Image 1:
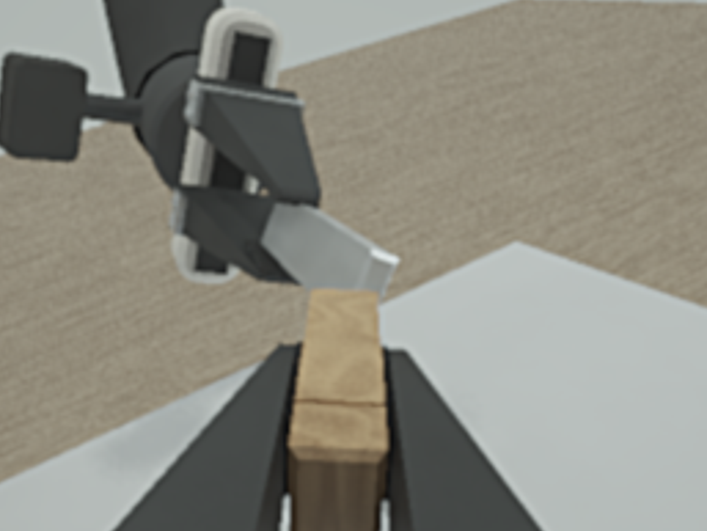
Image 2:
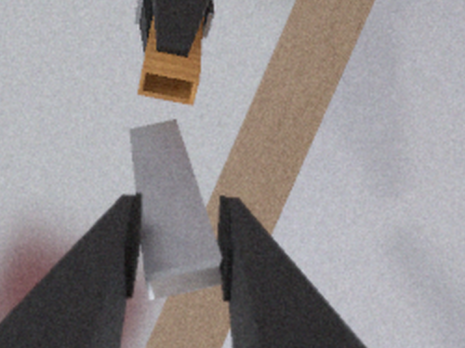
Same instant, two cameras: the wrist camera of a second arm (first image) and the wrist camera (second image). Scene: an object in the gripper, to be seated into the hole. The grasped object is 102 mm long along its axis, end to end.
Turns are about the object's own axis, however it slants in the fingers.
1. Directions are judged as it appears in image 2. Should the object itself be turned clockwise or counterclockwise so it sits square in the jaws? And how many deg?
Clockwise, 12°
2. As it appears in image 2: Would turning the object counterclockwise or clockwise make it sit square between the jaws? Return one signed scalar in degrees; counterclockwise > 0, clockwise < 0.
-12
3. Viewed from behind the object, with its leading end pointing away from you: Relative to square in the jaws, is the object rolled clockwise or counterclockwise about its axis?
Counterclockwise
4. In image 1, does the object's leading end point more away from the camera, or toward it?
Toward
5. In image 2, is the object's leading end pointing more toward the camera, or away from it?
Away
